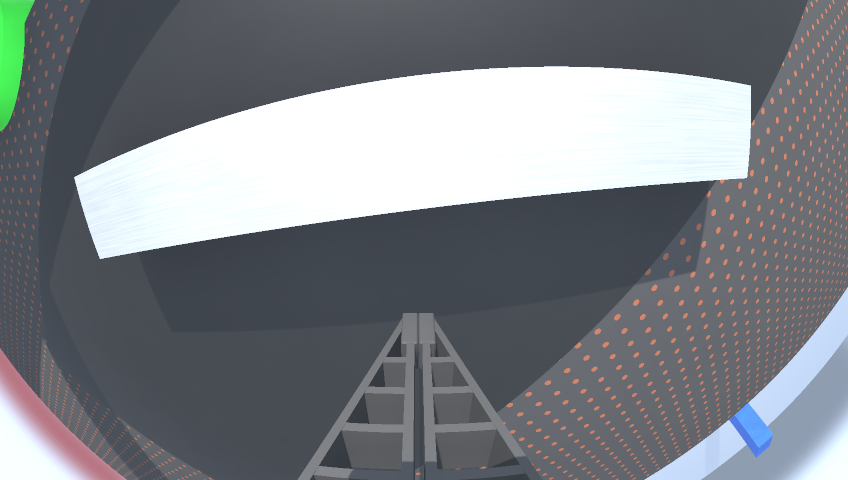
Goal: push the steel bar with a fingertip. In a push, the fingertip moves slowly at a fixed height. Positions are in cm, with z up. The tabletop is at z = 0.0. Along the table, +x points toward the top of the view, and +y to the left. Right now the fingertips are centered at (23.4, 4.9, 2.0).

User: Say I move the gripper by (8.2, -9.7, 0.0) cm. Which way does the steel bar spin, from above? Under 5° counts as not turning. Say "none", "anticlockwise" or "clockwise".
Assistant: anticlockwise

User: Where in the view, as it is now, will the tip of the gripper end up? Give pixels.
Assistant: (699, 104)

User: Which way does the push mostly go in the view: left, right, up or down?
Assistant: right

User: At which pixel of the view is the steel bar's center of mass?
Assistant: (399, 141)

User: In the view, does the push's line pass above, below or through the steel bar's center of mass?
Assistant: Below it

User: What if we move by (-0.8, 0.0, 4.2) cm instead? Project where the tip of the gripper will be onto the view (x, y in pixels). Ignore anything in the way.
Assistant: (419, 438)
